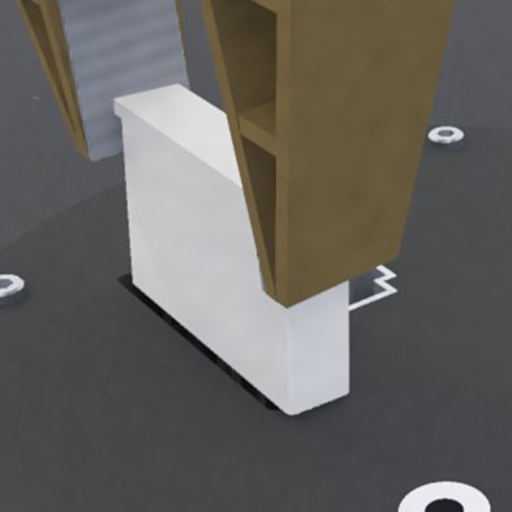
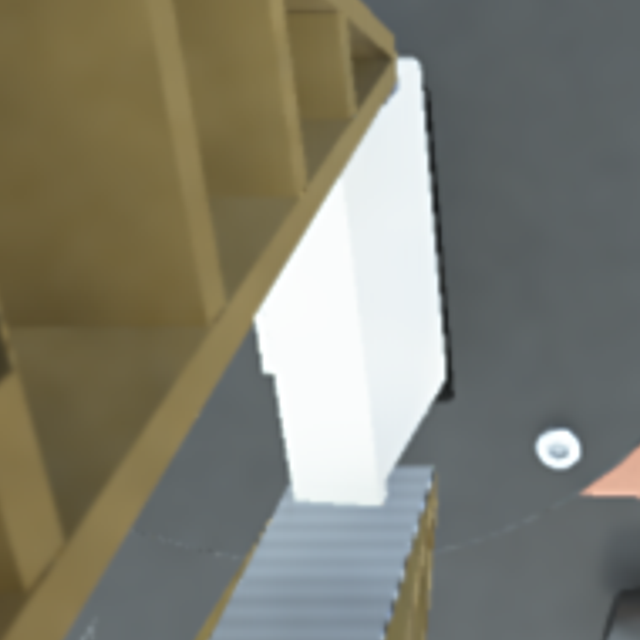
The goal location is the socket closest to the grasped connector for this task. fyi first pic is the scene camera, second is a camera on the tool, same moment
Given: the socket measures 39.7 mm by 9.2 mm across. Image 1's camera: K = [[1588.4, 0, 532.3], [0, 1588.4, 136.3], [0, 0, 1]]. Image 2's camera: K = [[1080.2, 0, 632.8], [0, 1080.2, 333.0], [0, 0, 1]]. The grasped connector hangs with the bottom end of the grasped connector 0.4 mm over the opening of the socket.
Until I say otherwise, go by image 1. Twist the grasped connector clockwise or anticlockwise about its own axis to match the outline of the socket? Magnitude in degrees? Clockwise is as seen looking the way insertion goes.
0°

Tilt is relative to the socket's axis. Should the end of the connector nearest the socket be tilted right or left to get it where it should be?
right

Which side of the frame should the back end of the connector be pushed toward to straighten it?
Left

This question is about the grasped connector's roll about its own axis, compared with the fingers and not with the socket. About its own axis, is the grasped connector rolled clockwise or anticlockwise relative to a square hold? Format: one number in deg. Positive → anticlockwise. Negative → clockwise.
0

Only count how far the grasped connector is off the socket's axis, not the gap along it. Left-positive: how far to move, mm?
1.7 mm

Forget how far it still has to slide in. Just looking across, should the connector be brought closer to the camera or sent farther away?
farther away

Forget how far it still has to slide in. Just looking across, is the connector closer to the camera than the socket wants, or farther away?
closer
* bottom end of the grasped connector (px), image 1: (235, 335)
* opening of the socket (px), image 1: (220, 328)
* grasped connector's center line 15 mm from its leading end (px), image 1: (231, 228)
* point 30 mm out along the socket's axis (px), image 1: (200, 111)
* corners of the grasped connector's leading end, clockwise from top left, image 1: (130, 283), (188, 265), (352, 394), (290, 418)
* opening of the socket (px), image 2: (403, 253)
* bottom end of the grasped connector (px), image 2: (398, 228)
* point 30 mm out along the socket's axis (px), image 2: (319, 372)
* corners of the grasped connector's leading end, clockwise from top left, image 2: (343, 56), (419, 58), (446, 380), (379, 376)
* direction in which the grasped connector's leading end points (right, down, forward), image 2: [0.11, -0.42, 0.90]
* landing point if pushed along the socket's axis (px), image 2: (399, 227)
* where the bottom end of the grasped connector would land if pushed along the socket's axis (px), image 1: (235, 338)
